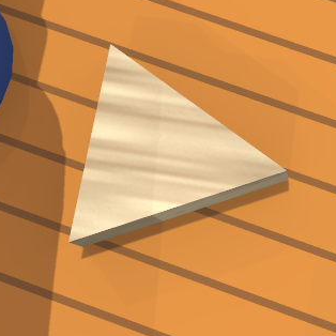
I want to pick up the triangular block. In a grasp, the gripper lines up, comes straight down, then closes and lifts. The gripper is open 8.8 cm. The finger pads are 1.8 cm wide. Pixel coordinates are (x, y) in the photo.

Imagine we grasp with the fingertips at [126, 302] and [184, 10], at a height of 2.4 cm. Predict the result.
A finger catches its edge, and pushes it aside.
